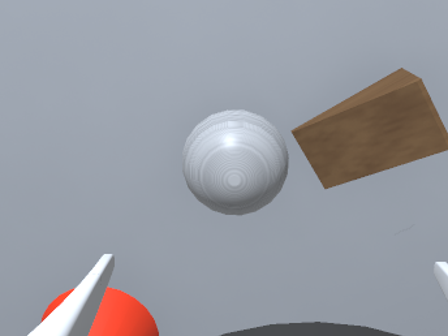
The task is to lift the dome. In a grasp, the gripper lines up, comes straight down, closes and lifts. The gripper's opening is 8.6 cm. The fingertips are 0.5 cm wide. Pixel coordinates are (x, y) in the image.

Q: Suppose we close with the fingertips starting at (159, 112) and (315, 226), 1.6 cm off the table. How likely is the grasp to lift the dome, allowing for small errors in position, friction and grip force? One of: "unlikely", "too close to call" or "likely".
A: too close to call
